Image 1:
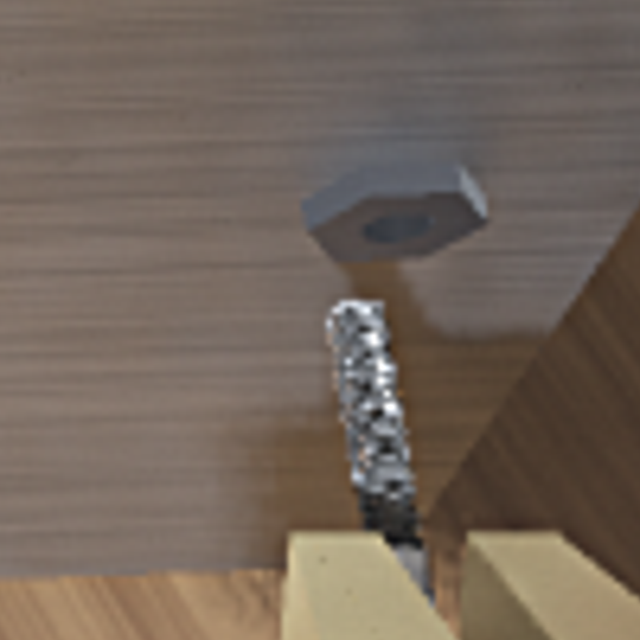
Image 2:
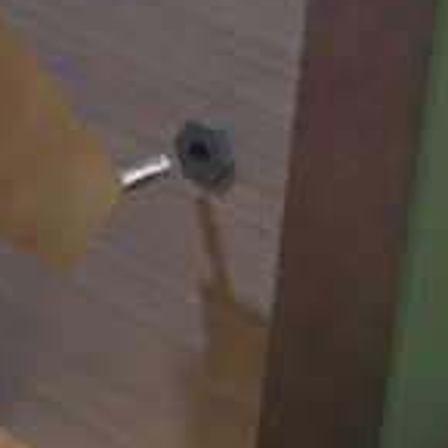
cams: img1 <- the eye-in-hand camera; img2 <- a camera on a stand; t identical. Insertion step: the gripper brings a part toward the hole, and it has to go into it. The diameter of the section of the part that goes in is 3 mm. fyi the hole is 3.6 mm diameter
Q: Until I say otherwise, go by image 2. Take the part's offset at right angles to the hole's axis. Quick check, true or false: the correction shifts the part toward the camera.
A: True

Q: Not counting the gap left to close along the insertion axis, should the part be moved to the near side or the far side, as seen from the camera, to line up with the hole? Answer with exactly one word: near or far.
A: near
